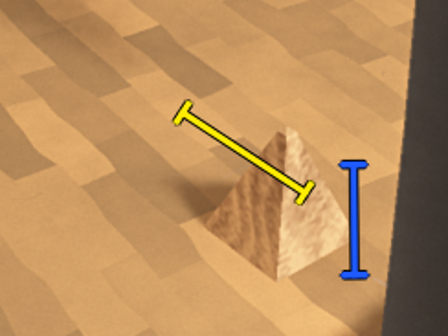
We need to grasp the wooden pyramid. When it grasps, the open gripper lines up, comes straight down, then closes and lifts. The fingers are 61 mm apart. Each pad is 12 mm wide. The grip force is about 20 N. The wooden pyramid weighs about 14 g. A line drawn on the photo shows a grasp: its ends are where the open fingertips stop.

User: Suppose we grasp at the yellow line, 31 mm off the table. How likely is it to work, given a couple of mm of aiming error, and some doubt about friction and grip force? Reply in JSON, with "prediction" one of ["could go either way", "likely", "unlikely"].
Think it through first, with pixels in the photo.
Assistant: Open fingertips: (182, 112) and (305, 192)
Way in: clear.
The fingers overlap it by 12 mm from their tips.
Width at the pads: 13 mm
Once gripped, the pads press on it about 20° from head-on.
Weight: about 14 g
Center of mass: (281, 205), 4 mm horizontally from the middle of where it's gripped
The pads can hold that.
Answer: {"prediction": "likely"}
